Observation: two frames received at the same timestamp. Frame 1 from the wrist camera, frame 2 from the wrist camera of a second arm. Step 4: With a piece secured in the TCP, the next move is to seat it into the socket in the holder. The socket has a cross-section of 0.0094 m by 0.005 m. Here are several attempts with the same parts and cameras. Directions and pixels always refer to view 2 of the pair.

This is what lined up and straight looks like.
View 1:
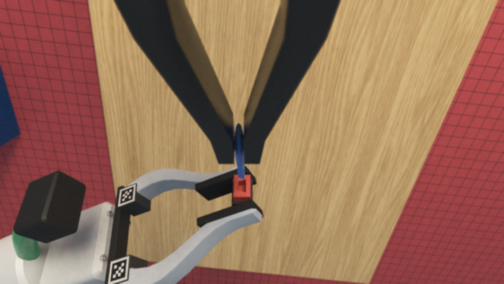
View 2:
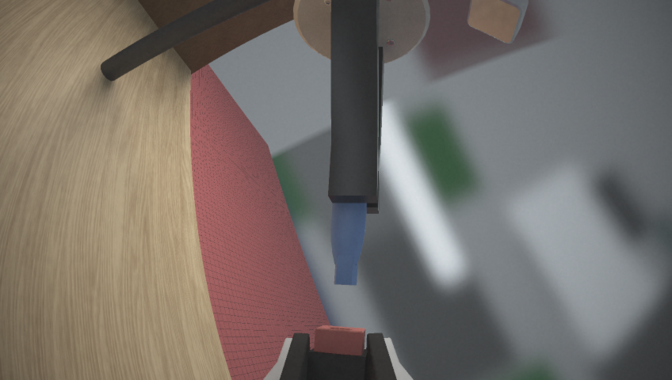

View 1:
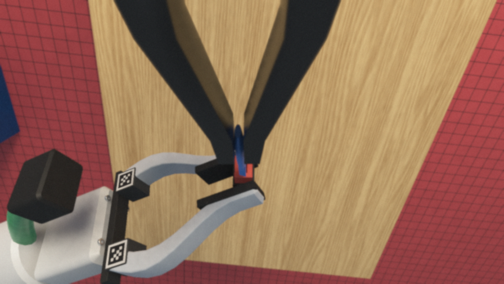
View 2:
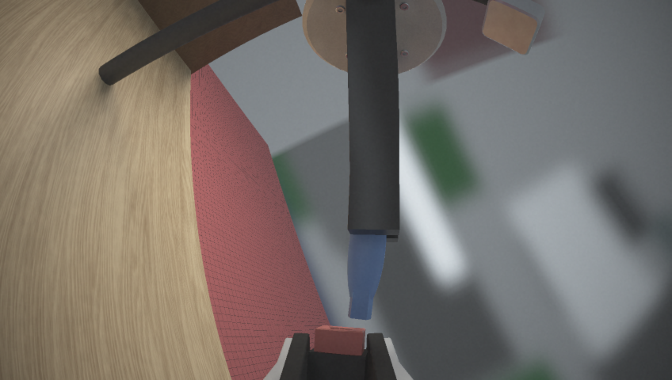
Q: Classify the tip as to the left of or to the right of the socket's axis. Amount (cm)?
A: right, 0.6 cm
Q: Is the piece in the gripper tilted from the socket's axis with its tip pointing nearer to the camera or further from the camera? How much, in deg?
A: further, 2°
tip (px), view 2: (358, 318)

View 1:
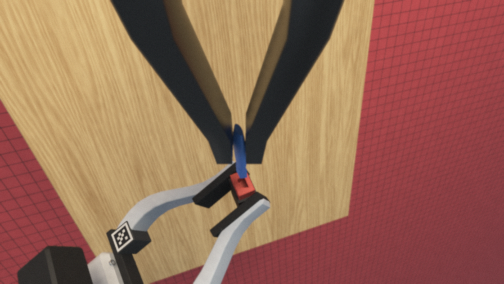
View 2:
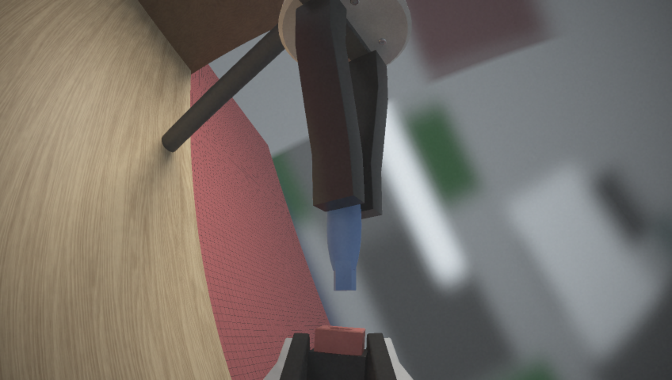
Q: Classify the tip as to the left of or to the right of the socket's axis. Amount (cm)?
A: 0.0 cm
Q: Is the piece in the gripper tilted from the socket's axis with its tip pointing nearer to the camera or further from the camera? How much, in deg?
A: nearer, 3°
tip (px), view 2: (344, 290)

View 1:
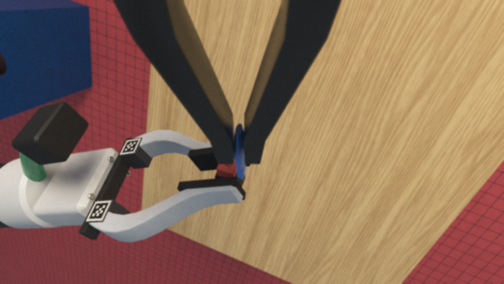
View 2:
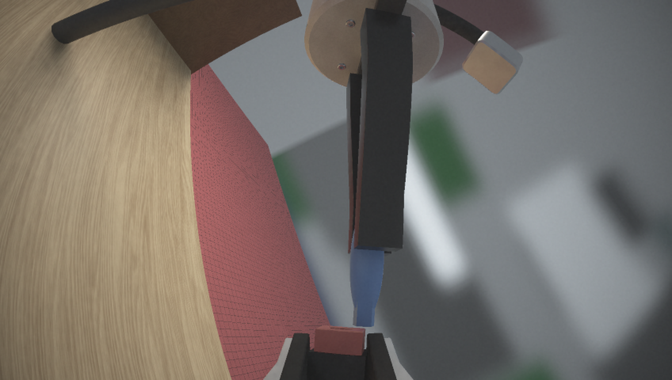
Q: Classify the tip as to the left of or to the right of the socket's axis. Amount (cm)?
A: right, 0.8 cm
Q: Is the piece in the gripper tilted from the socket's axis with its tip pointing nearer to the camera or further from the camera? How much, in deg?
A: 0°
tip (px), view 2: (363, 326)

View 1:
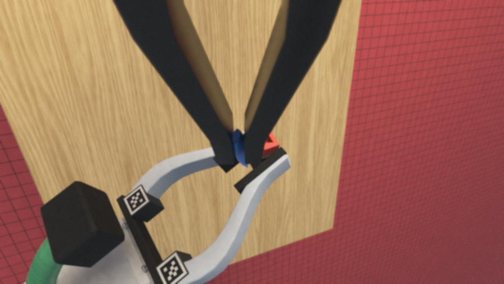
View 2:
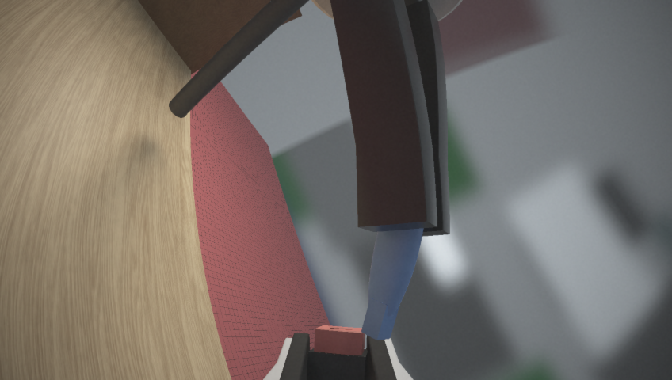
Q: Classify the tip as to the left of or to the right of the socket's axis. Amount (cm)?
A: right, 1.0 cm
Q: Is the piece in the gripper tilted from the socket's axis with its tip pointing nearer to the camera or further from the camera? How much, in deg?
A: further, 17°
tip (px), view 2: (373, 334)

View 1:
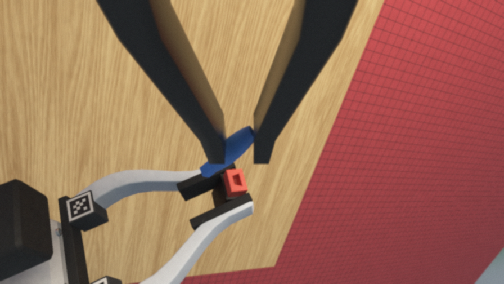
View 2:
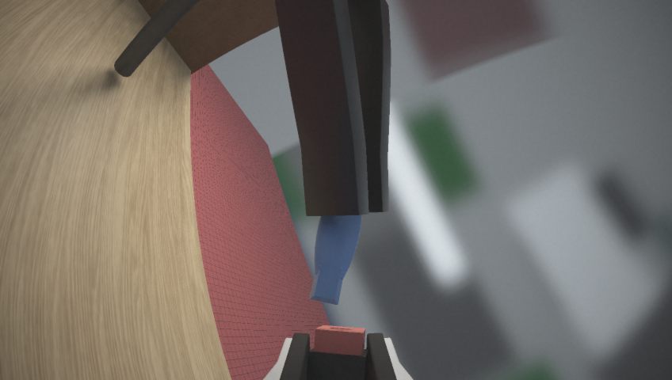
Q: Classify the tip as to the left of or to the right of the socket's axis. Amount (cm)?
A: left, 0.6 cm
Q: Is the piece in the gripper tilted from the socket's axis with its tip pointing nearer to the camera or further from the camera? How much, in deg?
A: nearer, 21°
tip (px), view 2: (323, 299)
